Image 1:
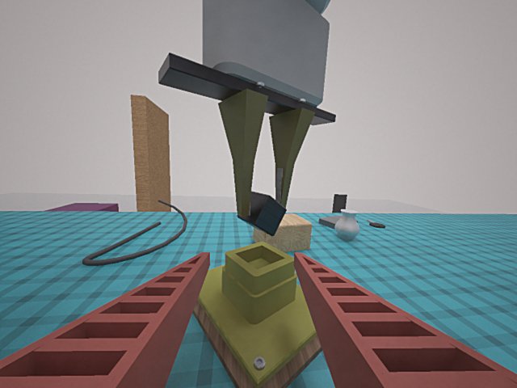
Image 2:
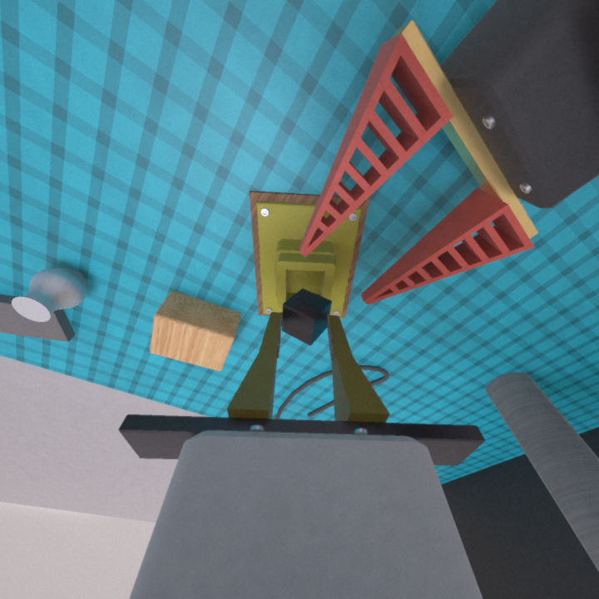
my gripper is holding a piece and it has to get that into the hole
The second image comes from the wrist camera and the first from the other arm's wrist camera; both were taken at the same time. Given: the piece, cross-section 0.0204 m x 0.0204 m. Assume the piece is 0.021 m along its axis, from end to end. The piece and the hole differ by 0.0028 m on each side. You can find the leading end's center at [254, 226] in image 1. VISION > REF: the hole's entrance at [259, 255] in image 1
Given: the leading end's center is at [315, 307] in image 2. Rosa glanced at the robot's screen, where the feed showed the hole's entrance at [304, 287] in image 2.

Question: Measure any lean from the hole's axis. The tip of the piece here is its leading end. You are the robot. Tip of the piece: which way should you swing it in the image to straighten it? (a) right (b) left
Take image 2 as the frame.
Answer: b
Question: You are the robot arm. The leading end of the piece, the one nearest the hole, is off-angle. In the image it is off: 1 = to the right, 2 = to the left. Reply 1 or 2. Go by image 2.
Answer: 1
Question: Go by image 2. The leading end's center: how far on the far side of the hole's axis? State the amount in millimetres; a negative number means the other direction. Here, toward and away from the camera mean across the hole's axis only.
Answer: -0.1
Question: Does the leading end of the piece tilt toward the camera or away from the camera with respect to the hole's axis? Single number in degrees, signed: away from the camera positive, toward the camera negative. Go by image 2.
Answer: 4
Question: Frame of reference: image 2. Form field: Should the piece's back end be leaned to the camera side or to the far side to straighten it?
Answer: The back end should be leaned 4° to the far side.
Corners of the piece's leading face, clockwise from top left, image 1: [237, 217], [253, 225], [271, 236], [255, 228]
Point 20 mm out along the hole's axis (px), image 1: [261, 229]
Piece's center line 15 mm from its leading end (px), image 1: [264, 207]
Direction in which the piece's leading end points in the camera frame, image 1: [-0.47, 0.86, -0.21]
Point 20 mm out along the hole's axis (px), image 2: [304, 304]
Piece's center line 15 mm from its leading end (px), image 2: [302, 320]
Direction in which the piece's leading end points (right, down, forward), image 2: [0.54, -0.49, 0.68]
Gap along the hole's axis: 23.2 mm
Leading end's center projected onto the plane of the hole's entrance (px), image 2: [314, 286]
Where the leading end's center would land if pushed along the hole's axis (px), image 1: [253, 258]
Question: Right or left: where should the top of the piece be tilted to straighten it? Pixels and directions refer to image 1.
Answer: left
